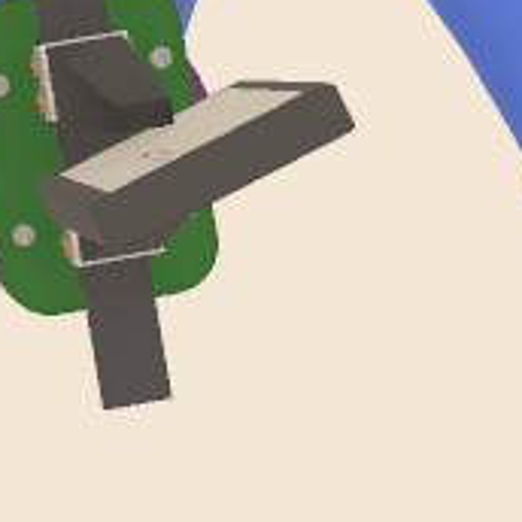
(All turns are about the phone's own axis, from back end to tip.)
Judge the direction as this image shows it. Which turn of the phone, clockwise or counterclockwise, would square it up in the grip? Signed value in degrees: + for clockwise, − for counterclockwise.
+17
